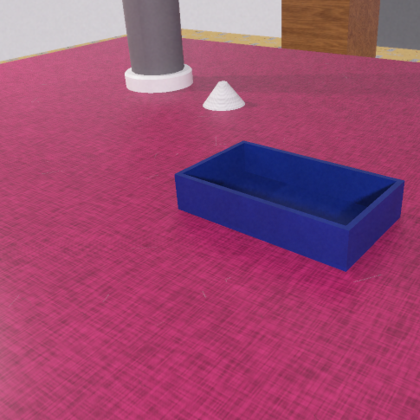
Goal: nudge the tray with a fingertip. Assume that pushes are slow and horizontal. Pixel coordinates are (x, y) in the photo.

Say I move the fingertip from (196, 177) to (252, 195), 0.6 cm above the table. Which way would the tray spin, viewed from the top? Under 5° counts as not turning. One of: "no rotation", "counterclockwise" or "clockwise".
no rotation
